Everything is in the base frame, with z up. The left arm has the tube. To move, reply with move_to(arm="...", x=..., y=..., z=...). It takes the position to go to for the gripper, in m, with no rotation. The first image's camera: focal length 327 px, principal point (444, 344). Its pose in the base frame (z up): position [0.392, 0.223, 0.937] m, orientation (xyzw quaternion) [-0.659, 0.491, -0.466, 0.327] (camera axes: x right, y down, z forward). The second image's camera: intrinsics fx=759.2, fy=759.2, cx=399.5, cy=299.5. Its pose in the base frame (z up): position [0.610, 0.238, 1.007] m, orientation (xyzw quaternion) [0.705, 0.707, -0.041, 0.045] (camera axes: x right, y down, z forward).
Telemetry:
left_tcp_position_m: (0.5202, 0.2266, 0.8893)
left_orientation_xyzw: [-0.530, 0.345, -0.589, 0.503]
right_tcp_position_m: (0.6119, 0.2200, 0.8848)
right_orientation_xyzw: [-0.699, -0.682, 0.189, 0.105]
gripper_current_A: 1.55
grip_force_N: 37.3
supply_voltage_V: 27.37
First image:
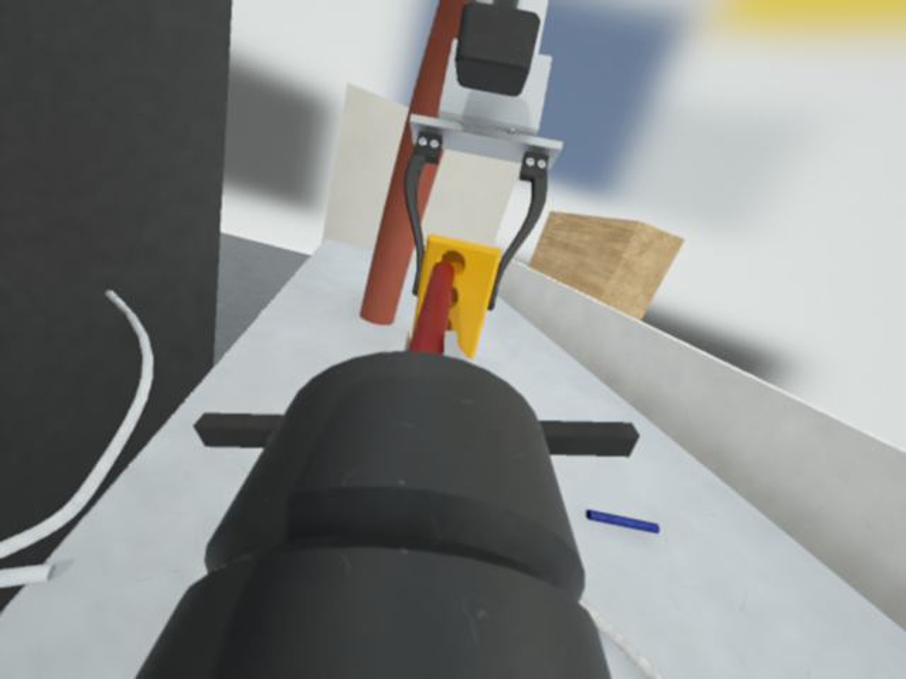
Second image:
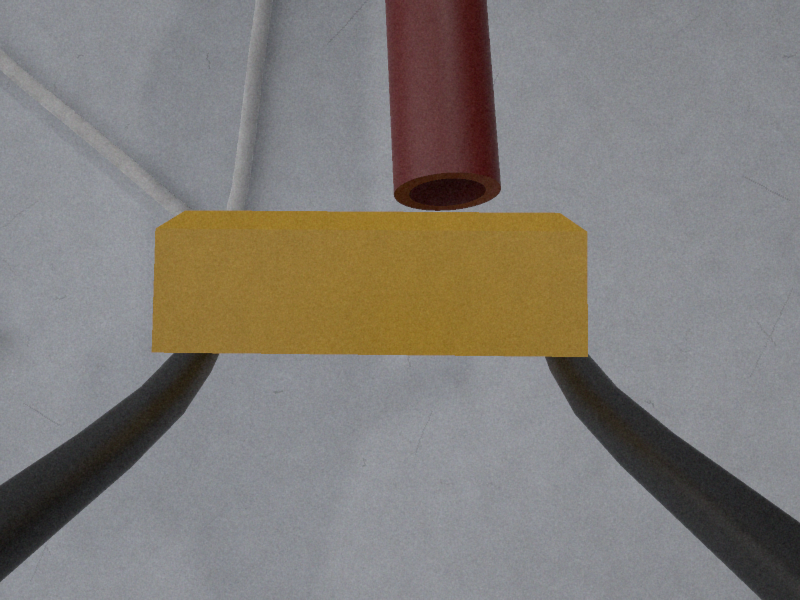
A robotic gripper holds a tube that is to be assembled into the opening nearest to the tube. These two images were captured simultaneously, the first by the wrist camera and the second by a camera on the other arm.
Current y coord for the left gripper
0.2266 m
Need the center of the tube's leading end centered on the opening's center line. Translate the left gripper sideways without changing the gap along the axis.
move_to(arm="left", x=0.5199, y=0.2232, z=0.8943)
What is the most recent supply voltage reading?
27.37 V
